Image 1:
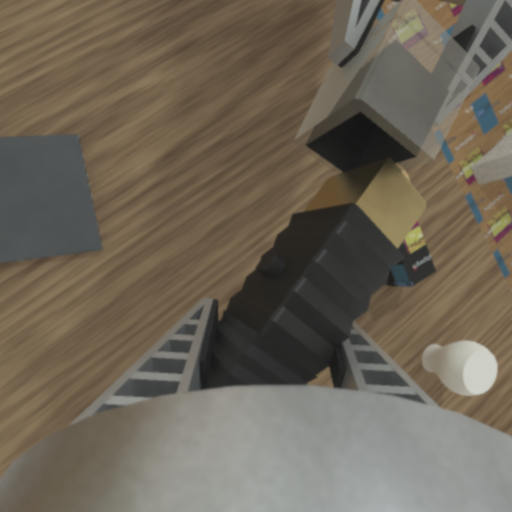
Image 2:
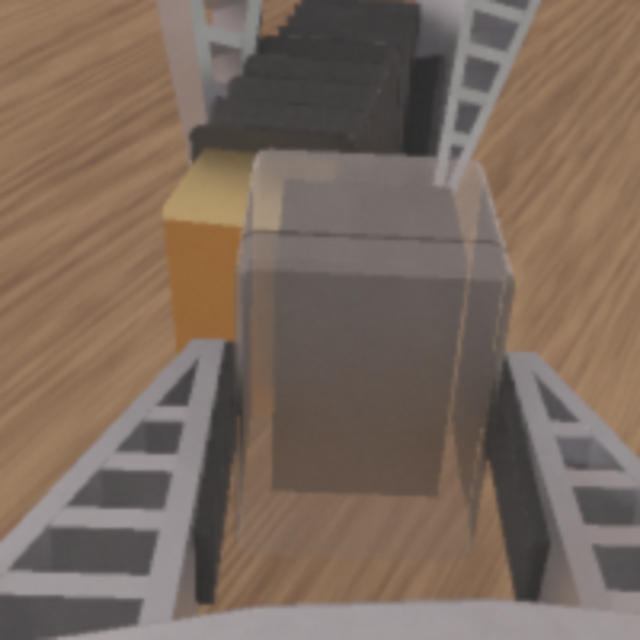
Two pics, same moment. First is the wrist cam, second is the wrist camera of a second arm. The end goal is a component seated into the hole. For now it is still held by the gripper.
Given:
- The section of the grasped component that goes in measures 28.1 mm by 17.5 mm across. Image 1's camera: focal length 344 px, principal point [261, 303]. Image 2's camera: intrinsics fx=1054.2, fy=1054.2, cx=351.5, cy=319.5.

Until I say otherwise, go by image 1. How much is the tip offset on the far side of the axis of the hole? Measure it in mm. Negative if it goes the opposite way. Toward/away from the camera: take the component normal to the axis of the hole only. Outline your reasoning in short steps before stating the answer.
Image 1: tip at [374, 188], hole at [354, 150]
Image 2: tip at [241, 325], hole at [359, 297]
Let g be the gap along the axis, d the offset away from image 1's camera, and s the offset to the right in image 1
s ≈ 9.6 mm
In image 1 it looks 6.7 mm out along the axis: 0.9 g + 0.44 d - 0.02 s = 6.7
In image 2 it looks -2.8 mm out along the axis: 0.51 g - 0.73 d + 0.44 s = -2.8
Solving: g = 2.2 mm, d = 11.2 mm
So: 11.2
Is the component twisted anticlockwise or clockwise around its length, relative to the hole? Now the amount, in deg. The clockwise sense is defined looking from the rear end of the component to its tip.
3° clockwise
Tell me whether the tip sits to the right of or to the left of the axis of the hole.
Right
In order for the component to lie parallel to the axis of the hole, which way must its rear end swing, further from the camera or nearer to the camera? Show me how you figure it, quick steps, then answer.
If it were straight, the component would be seen about 67° from end-on
It's seen about 60° from end-on
Its rear end leans 67 - 60 = 7° nearer to the camera, so its tip points further from the camera
So: Further
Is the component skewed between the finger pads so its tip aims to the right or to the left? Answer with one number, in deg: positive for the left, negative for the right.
-32
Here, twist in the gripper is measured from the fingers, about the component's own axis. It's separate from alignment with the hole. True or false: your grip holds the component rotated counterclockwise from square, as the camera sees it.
False
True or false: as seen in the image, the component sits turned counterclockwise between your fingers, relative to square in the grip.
False
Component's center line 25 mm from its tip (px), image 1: [326, 255]
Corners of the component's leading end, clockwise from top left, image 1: [331, 176], [390, 156], [426, 202], [363, 211]
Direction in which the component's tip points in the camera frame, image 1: [0.58, -0.81, 0.09]
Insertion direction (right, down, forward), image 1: [0.44, -0.90, -0.02]
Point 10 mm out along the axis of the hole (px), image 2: [358, 255]
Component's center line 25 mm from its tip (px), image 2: [290, 224]
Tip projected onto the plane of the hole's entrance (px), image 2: [239, 336]
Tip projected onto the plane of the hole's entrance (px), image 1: [378, 181]
